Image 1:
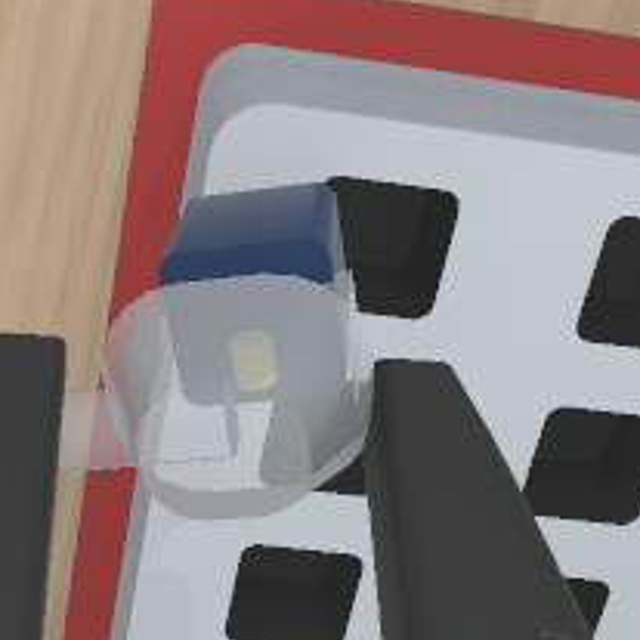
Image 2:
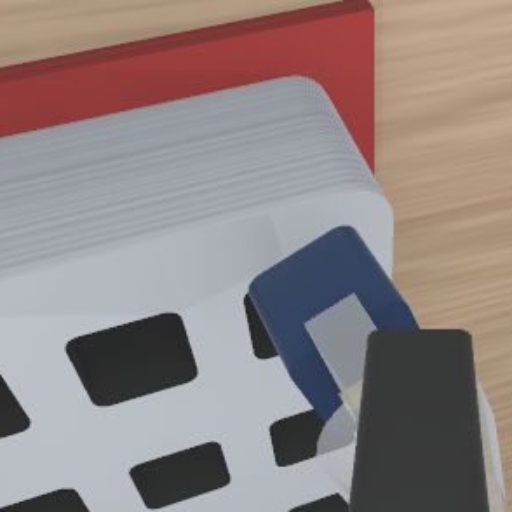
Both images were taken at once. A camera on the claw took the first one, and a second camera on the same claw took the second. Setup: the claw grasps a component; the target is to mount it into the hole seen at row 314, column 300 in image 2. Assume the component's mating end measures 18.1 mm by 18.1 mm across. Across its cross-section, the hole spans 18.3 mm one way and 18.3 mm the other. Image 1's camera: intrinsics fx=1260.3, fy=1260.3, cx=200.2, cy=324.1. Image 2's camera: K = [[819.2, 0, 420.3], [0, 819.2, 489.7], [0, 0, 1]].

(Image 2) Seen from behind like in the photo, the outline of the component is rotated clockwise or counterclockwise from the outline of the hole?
counterclockwise
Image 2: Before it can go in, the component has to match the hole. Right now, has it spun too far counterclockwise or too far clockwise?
counterclockwise
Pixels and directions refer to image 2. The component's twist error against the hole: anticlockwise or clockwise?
The twist error is anticlockwise.
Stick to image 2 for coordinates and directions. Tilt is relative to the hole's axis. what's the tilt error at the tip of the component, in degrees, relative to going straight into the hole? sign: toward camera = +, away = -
-10°
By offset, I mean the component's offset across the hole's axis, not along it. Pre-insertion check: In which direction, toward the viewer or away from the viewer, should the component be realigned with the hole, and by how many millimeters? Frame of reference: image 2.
Away from the viewer, 15 mm
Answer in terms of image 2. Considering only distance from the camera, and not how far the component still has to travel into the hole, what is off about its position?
It is too close to the camera
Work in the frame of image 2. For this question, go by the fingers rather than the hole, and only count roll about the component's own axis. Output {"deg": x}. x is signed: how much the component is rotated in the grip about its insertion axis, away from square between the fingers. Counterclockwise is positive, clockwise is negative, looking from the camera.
{"deg": 15}
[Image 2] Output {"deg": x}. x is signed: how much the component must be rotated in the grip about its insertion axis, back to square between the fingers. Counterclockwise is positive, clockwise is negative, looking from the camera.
{"deg": -15}
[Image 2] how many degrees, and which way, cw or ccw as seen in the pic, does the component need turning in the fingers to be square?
15° cw
